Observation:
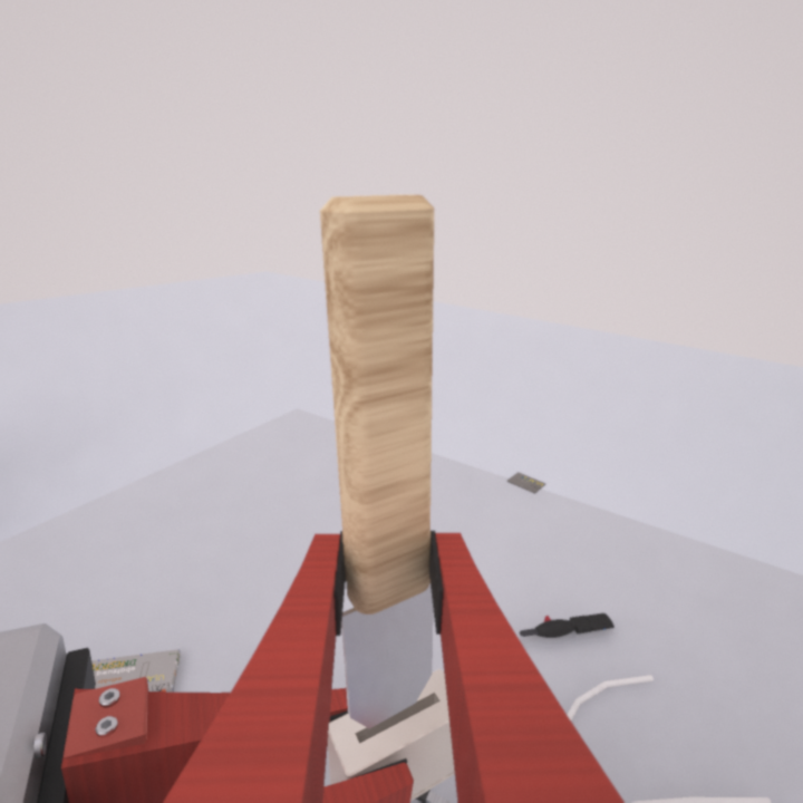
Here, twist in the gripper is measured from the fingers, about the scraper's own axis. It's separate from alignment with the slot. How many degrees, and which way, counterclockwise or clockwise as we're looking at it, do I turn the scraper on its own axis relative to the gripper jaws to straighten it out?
28.1 degrees clockwise

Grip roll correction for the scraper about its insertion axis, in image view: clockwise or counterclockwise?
clockwise

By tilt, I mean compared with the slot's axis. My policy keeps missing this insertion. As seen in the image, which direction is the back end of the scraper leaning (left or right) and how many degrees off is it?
Left, 1.7 degrees

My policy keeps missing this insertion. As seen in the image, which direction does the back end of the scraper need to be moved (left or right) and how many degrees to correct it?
Right, 1.7 degrees

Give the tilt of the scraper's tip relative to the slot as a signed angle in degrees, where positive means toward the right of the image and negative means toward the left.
+1.7°

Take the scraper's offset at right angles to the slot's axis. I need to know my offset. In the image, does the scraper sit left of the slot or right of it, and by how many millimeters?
Left of it, 1.7 mm

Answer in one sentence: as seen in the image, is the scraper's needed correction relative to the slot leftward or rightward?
Its needed correction is rightward.

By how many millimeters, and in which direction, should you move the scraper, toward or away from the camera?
6.6 mm away from the camera

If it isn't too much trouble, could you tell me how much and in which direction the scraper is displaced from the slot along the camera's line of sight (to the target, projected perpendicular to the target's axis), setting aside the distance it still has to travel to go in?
6.6 mm toward the camera
